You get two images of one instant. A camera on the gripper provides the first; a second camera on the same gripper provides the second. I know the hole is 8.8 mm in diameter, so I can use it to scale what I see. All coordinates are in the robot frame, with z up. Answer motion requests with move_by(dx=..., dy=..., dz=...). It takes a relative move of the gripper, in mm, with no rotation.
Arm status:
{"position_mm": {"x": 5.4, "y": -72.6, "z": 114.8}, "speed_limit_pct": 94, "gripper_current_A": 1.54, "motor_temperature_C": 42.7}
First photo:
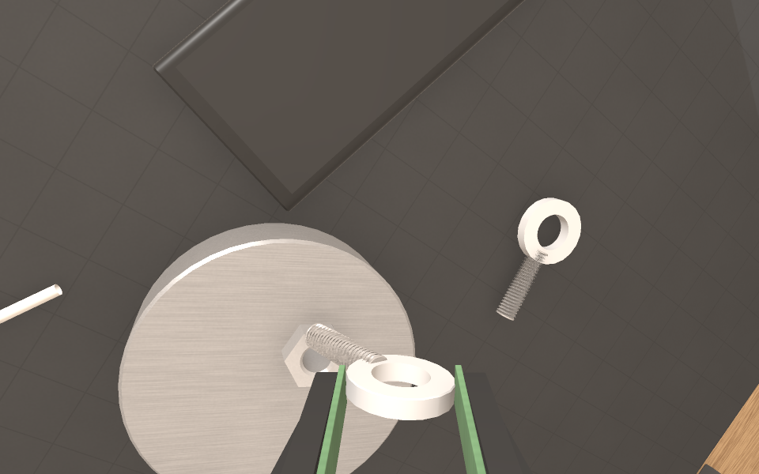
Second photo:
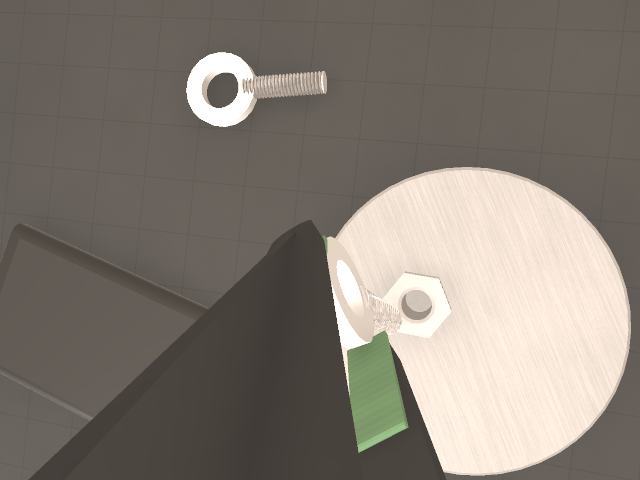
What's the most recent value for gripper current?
1.54 A
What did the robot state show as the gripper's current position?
{"x": 5.4, "y": -72.6, "z": 114.8}
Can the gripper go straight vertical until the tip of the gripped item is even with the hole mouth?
move_by(dx=0.0, dy=0.0, dz=-1.5)
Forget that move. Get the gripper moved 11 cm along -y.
move_by(dx=0.0, dy=-110.0, dz=0.0)
